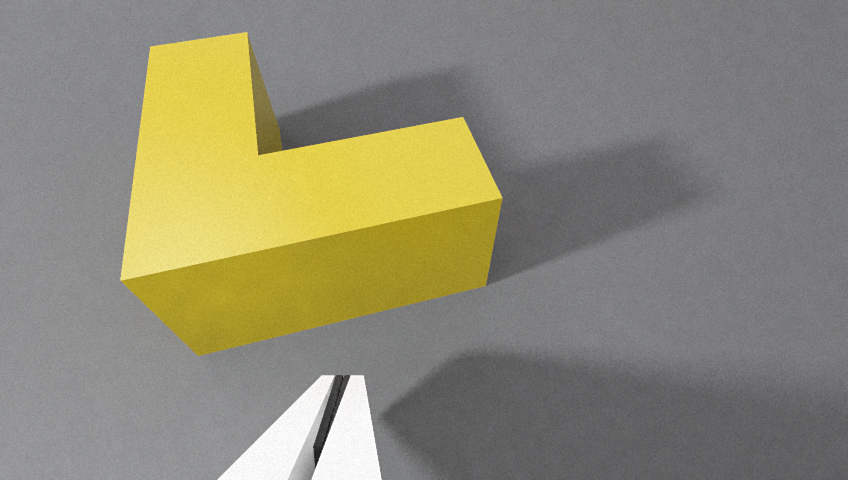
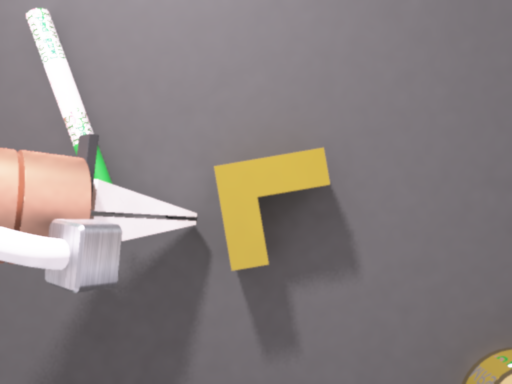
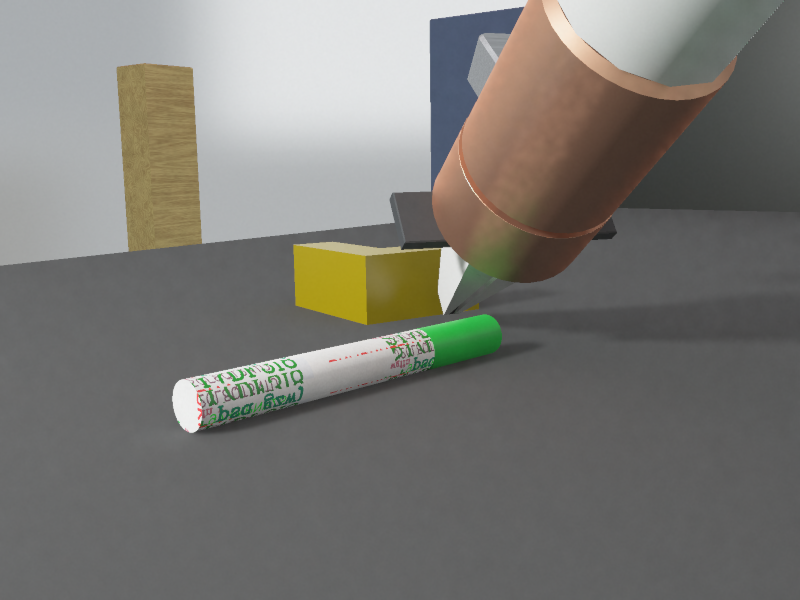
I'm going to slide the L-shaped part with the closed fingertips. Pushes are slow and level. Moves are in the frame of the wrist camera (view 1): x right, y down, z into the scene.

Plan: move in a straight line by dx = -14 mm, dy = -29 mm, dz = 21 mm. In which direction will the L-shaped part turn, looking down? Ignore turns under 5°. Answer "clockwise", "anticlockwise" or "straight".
straight

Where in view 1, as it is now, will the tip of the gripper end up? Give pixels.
[303, 251]

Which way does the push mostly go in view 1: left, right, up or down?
up

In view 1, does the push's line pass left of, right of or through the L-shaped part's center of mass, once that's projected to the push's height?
Through it
